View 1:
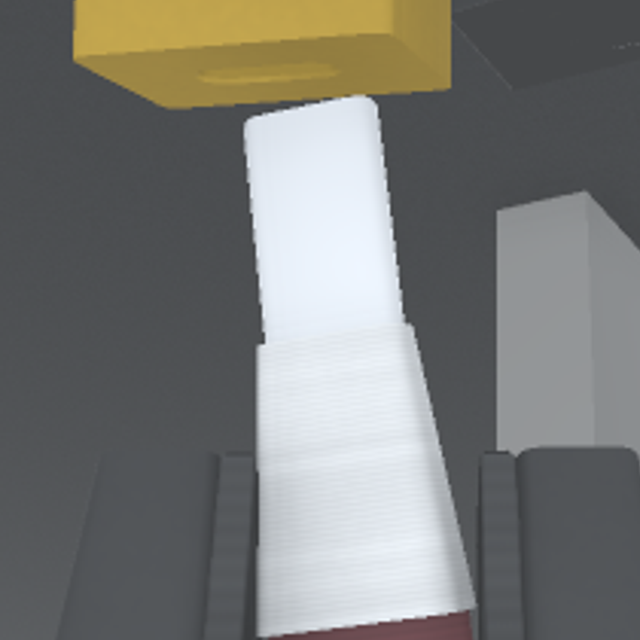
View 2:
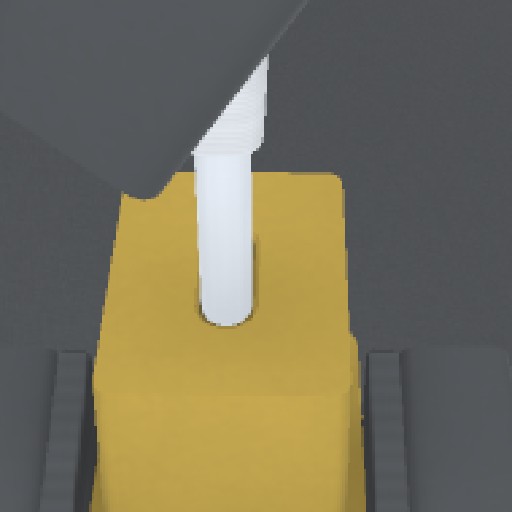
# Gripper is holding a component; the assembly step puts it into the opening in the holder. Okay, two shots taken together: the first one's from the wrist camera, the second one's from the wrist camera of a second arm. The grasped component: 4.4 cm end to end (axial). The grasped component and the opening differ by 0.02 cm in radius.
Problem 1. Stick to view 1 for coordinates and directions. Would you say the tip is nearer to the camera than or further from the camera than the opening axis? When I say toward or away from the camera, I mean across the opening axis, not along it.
Nearer

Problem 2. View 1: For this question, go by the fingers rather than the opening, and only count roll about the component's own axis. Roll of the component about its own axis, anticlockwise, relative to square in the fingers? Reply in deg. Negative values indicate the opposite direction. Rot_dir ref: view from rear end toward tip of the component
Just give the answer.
17

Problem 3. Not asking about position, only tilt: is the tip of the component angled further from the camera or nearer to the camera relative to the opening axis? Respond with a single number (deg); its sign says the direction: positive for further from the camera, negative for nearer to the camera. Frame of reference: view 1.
2

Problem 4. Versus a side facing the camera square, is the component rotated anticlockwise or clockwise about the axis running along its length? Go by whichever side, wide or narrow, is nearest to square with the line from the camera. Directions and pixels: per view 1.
Anticlockwise

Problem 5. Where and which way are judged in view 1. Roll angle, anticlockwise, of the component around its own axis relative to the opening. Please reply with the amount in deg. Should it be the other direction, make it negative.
1

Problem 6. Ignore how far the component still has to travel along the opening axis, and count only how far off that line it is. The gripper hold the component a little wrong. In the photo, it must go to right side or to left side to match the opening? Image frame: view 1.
Left side

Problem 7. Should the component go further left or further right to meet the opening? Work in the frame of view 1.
left

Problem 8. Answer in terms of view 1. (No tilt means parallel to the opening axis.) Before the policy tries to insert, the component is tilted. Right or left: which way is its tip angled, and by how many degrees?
Left, 7 degrees

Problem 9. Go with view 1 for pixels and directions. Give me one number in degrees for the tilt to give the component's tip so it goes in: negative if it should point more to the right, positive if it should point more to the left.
-7°
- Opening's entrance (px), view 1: (268, 73)
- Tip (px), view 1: (309, 111)
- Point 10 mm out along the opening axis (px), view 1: (265, 234)
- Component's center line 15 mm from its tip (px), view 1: (337, 357)
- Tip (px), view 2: (227, 271)
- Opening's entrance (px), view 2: (228, 273)
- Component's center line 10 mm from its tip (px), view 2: (223, 148)
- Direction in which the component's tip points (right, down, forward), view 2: [0.00, 0.79, 0.62]
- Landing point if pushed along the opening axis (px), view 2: (228, 304)
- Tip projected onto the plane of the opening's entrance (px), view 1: (309, 70)

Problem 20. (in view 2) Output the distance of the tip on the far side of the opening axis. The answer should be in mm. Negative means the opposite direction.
-2.7

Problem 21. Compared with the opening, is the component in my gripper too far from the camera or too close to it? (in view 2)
It's too close to the camera.
